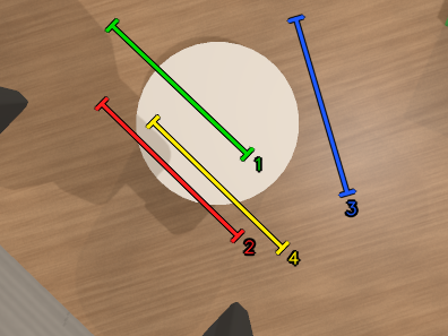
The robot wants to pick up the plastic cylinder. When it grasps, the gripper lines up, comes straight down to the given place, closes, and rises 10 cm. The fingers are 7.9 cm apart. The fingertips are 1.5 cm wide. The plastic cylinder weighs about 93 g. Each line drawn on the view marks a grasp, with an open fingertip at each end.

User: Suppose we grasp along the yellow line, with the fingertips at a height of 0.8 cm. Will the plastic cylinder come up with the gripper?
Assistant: No.
